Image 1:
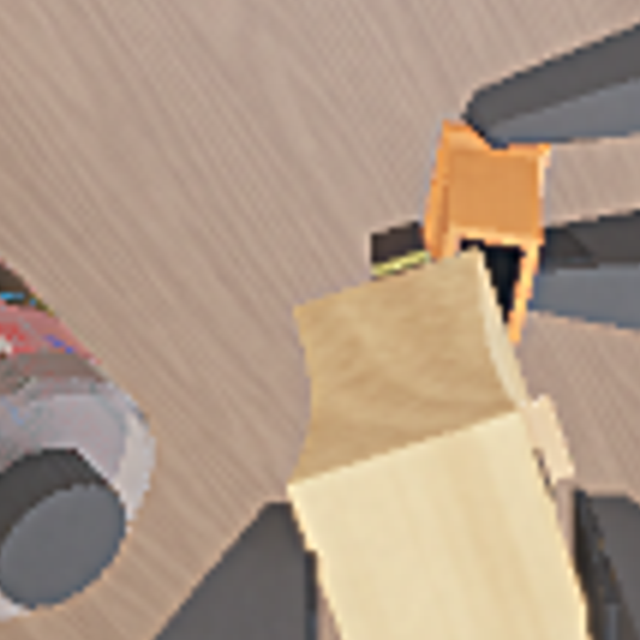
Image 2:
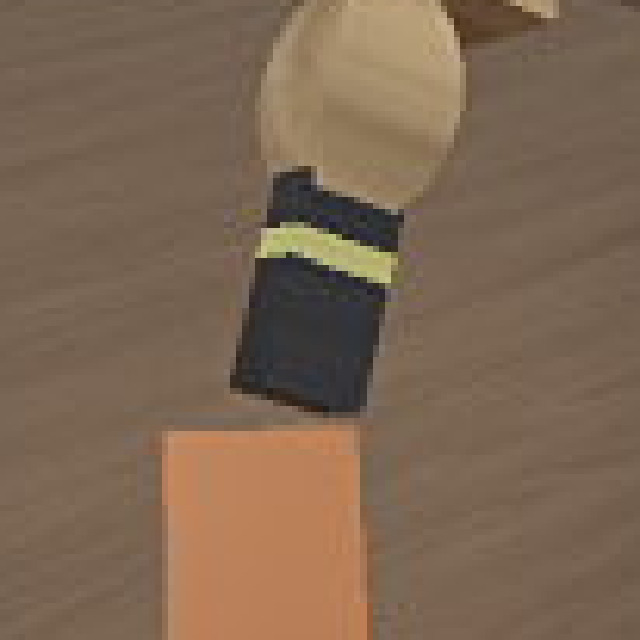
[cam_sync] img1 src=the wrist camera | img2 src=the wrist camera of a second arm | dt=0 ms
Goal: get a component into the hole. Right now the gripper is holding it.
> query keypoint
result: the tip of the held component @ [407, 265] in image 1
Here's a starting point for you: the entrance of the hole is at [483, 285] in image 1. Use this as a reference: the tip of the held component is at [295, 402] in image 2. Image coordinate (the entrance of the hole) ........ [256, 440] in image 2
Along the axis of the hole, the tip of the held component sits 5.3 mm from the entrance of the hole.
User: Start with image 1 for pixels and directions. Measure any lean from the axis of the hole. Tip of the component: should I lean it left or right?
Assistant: Right.
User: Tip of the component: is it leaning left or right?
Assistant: Left.
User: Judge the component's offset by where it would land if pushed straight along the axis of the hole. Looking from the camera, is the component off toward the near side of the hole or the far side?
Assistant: Near side
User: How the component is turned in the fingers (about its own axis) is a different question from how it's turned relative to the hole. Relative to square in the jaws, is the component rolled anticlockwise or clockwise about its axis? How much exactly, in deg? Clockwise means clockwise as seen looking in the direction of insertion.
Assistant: 18° anticlockwise
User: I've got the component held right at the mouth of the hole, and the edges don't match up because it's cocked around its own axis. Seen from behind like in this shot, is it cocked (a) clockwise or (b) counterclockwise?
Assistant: b
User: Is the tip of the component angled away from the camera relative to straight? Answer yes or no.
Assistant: yes
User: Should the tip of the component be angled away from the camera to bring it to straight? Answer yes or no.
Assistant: no
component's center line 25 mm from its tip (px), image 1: [417, 337]
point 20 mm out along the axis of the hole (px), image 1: [483, 375]
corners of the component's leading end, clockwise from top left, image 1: [371, 235], [418, 220], [444, 295], [397, 311]
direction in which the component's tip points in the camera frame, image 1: [-0.05, -0.21, 0.98]
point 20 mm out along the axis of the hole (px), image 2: [249, 226]
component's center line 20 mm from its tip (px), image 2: [337, 204]
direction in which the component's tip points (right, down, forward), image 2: [-0.21, 0.95, -0.23]
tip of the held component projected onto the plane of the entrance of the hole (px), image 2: [297, 458]
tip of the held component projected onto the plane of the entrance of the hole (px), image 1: [409, 243]
